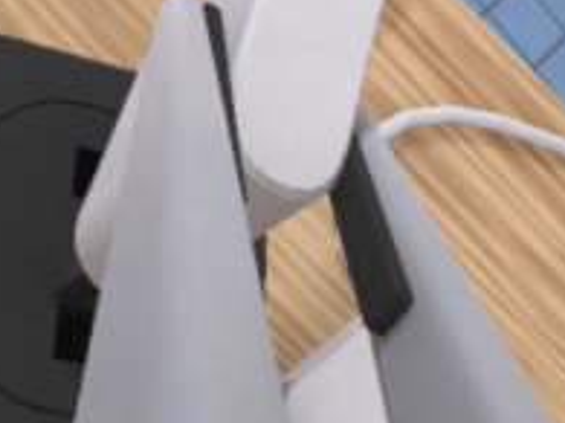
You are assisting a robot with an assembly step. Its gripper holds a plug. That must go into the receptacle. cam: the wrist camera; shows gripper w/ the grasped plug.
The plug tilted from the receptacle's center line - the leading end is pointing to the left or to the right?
Left
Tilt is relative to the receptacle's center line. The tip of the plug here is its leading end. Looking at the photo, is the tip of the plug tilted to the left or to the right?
To the left.
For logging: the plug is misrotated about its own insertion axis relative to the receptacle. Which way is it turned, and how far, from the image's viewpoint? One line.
clockwise 17 degrees
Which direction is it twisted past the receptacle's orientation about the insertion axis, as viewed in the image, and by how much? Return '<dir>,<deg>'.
clockwise,17
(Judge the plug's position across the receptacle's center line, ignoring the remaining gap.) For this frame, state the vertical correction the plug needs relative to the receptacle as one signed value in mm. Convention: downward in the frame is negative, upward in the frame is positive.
-5 mm
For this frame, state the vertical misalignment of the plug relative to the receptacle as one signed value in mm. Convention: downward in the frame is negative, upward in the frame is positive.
+5 mm
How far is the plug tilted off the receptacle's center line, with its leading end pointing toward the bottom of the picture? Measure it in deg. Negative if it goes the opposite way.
4
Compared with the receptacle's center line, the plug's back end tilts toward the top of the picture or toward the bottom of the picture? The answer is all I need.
Up
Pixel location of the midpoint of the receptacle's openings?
(83, 251)
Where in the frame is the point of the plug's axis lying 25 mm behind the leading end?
(191, 138)
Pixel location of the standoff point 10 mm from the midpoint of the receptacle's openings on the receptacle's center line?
(112, 229)
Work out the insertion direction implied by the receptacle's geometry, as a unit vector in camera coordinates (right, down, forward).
[-0.43, 0.42, 0.80]
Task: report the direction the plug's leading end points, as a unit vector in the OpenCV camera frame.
[-0.48, 0.47, 0.74]
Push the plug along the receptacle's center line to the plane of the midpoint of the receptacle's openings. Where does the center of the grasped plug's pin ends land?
(95, 217)
